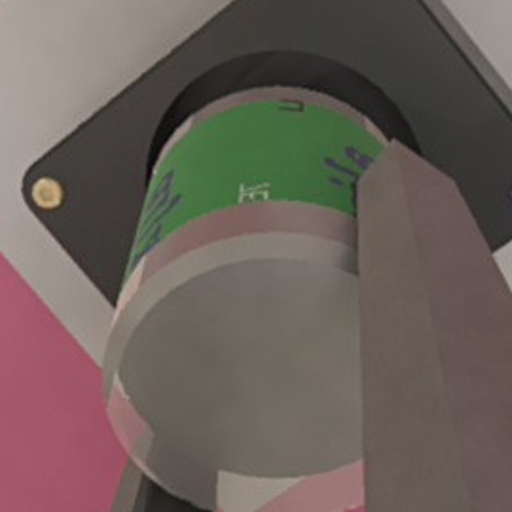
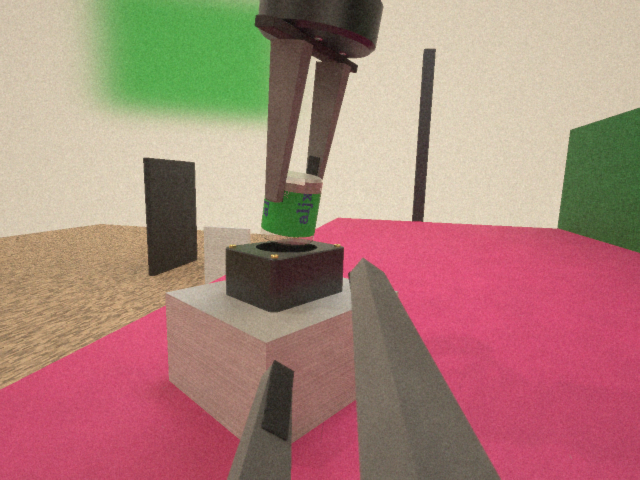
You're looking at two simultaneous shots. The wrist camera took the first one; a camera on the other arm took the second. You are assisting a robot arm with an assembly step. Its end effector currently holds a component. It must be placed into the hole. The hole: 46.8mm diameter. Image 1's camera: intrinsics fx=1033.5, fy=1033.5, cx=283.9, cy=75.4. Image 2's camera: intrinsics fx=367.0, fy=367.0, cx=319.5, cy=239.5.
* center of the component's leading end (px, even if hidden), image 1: (278, 201)
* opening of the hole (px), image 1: (283, 189)
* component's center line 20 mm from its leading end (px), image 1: (277, 267)
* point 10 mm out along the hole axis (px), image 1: (276, 209)
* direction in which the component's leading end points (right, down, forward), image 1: [0.00, -0.35, 0.94]
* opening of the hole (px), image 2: (286, 246)
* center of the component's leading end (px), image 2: (286, 238)
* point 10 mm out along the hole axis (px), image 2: (286, 233)
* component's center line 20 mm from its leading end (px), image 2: (290, 212)
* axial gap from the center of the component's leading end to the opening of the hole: 6.5 mm
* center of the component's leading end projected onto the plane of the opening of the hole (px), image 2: (286, 246)
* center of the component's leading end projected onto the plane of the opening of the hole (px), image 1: (283, 188)
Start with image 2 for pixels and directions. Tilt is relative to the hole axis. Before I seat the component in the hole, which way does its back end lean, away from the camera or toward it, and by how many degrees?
Toward the camera, by 8 degrees.
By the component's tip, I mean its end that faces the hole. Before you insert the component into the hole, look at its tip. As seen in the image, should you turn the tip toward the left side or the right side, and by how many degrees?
The right side, 7 degrees
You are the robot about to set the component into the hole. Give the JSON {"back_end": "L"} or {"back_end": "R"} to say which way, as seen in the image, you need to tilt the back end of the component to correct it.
{"back_end": "L"}
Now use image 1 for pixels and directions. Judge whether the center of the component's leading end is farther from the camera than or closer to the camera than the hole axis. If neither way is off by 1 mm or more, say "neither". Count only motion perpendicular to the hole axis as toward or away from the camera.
neither
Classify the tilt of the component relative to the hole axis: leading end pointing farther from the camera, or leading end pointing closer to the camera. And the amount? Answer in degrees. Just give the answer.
5° closer
